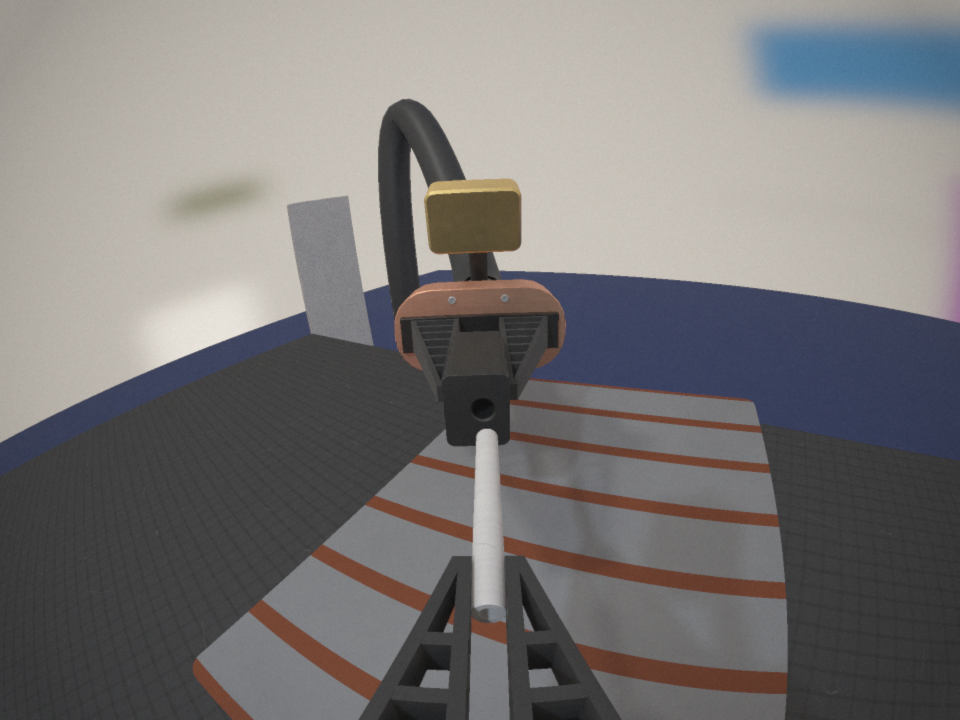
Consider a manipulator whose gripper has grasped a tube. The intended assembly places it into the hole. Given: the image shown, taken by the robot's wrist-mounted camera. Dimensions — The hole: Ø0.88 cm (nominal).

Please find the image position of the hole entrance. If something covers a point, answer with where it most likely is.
(483, 409)
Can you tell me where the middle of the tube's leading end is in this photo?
(486, 438)
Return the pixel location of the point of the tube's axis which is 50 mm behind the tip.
(488, 544)
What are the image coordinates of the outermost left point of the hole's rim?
(471, 409)
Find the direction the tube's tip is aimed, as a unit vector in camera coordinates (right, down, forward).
[0.01, -0.33, 0.95]
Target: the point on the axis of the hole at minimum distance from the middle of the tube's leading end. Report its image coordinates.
(482, 440)
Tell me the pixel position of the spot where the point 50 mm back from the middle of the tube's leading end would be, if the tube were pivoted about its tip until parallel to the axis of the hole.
(488, 544)
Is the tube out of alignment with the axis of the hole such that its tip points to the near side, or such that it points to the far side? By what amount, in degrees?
0°
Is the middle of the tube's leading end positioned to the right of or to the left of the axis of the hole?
right
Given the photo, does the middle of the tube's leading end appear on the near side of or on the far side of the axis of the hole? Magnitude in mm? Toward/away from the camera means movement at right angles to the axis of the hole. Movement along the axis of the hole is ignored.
near side, 0.8 mm
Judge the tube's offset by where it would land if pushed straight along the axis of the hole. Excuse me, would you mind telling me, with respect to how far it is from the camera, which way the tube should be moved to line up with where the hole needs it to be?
Farther from the camera
